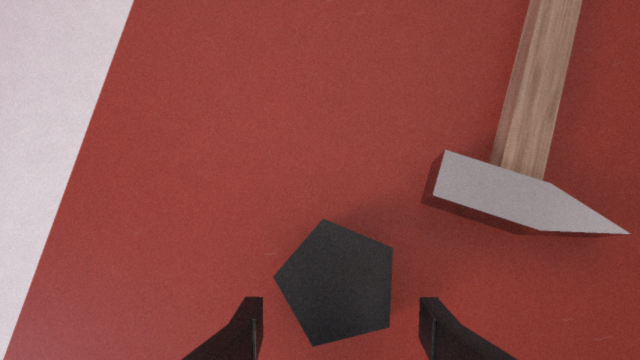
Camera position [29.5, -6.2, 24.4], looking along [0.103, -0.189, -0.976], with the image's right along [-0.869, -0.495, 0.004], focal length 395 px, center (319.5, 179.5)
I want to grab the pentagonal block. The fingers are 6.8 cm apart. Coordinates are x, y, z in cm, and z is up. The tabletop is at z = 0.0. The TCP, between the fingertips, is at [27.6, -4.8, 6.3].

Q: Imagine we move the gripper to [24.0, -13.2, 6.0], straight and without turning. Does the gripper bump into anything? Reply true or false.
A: false

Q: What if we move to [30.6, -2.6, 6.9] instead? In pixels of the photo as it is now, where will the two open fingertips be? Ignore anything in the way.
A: [173, 330] and [336, 330]

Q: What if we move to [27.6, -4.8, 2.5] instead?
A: [272, 308] and [401, 308]

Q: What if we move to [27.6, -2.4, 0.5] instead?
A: [255, 343] and [374, 343]

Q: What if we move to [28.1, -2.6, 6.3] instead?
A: [226, 357] and [385, 358]

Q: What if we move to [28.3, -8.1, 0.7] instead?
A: [294, 249] and [409, 249]
